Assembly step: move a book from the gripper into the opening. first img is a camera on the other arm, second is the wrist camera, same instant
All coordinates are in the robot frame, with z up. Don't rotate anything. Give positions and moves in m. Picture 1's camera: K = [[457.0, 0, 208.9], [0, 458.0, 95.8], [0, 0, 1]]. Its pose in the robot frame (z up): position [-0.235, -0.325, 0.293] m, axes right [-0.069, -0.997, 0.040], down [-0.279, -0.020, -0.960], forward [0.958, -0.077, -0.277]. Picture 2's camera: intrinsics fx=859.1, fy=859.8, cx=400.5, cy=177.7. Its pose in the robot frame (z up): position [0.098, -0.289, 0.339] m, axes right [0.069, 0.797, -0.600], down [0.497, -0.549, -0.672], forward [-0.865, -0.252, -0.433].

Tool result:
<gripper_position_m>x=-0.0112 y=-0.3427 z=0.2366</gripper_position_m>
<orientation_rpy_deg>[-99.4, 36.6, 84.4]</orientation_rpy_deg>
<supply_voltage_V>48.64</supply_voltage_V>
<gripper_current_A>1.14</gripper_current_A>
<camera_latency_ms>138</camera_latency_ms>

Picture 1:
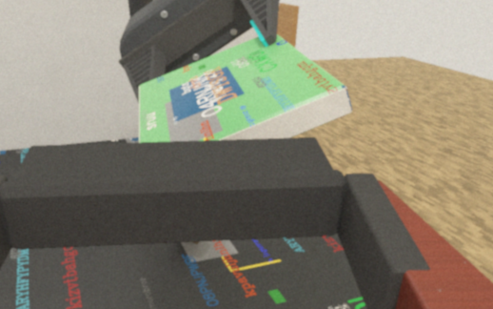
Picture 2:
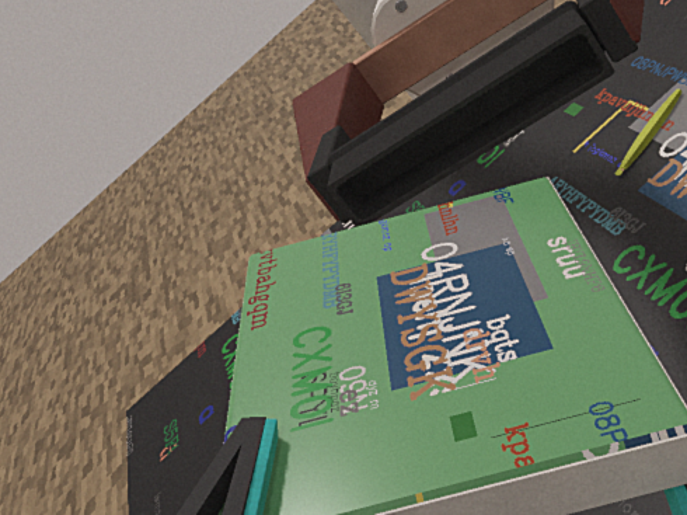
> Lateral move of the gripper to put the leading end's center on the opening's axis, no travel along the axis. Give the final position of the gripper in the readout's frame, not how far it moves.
x=-0.0119 y=-0.3176 z=0.2414
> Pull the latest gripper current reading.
1.14 A
